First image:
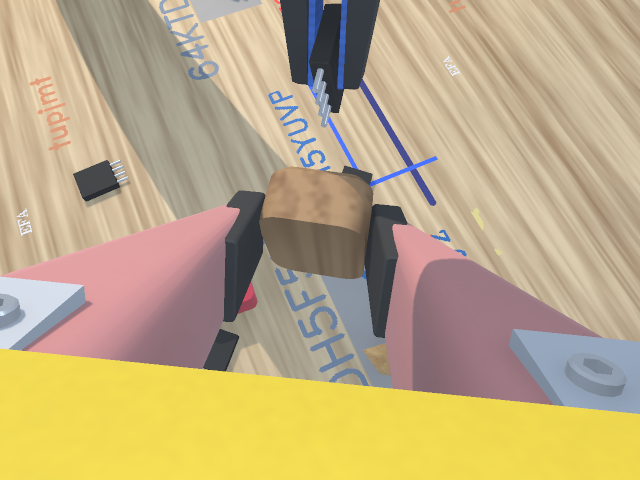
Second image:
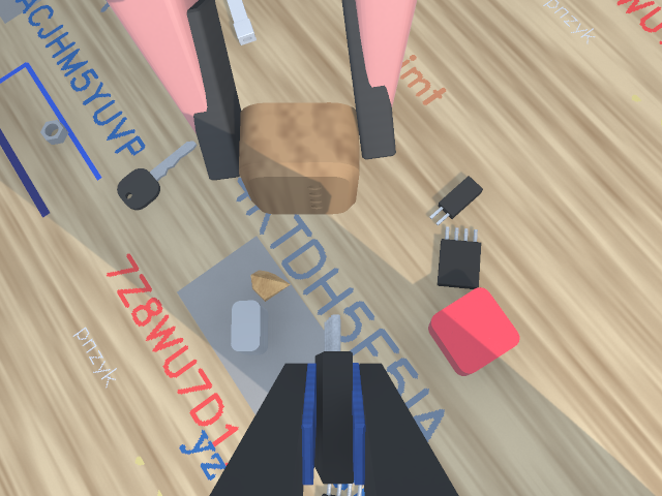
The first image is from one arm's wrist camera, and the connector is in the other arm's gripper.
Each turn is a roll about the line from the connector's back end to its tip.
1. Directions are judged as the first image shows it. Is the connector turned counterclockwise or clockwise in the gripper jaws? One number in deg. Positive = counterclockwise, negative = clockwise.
+6

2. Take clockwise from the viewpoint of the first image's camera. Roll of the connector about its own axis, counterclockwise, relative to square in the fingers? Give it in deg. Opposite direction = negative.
+6

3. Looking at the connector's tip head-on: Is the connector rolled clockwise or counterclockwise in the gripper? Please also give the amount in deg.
6° counterclockwise

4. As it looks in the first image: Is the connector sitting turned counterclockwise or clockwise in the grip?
counterclockwise
